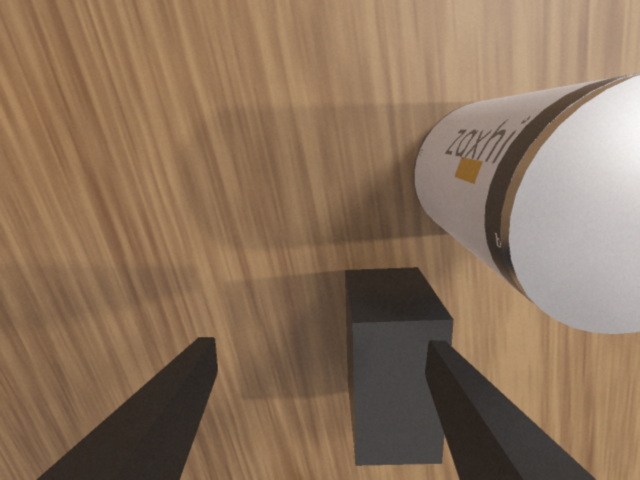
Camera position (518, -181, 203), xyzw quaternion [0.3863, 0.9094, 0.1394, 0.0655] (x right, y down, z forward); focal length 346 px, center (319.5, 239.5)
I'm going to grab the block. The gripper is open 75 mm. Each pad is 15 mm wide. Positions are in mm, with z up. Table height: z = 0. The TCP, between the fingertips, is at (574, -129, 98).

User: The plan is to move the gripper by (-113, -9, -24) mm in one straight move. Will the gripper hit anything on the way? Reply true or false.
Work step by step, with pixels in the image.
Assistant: Path of the gripper's tip: (321, 355) to (532, 96)
Height above the table: 98 mm to 74 mm
After 27 mm, a finger hits the can at (530, 297).
Answer: true

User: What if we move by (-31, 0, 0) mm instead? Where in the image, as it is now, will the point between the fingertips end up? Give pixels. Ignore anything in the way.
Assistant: (385, 299)

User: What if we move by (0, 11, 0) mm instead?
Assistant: (344, 373)
